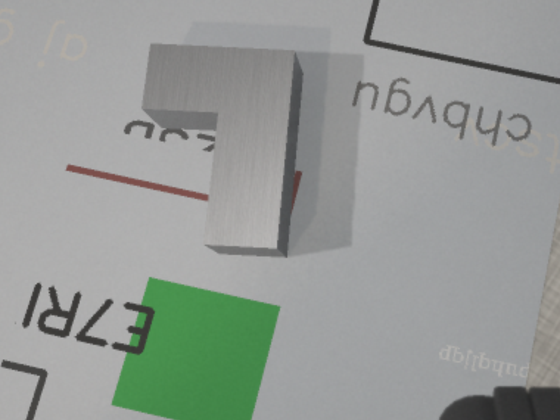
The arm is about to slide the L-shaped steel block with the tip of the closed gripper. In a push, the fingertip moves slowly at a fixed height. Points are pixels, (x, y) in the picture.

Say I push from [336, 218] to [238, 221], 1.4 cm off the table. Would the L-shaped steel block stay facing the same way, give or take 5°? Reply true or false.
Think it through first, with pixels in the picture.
In the picture, it goes mostly left.
The center of mass is at [238, 135].
The push's line passes below the center of mass.
Pushing left, below the center of mass, turns it clockwise.
Answer: false
